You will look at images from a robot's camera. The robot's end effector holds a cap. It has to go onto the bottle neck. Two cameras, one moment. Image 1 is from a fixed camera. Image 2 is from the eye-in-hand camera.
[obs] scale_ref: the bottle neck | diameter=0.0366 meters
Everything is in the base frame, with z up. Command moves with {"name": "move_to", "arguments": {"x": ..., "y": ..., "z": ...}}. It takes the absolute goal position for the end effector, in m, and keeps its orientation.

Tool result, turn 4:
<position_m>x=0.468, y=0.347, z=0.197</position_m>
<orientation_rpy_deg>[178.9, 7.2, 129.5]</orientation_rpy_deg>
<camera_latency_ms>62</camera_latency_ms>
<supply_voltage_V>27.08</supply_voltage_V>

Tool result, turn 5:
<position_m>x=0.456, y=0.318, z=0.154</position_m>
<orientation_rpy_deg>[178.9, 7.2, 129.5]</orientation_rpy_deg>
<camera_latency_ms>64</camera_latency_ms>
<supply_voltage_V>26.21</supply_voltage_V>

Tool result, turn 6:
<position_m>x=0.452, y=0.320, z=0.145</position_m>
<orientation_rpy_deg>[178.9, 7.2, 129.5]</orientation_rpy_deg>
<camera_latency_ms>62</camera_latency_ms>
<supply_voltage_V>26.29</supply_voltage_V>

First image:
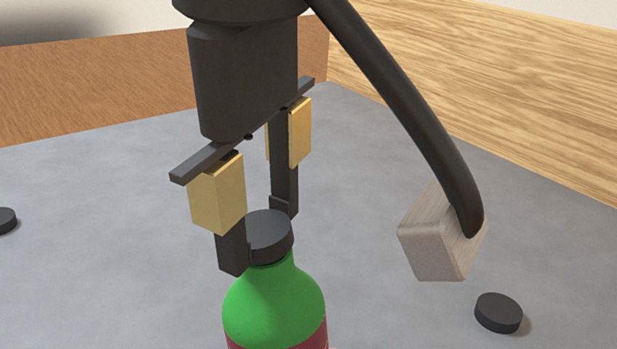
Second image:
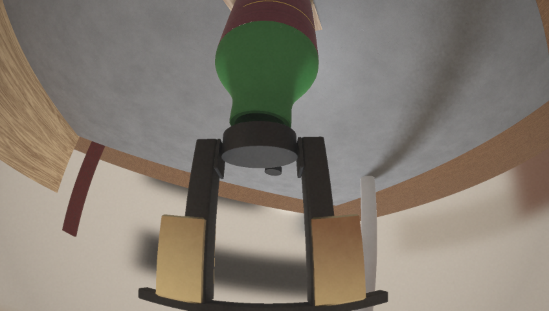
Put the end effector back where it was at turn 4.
{"name": "move_to", "arguments": {"x": 0.468, "y": 0.347, "z": 0.197}}
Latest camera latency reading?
62 ms
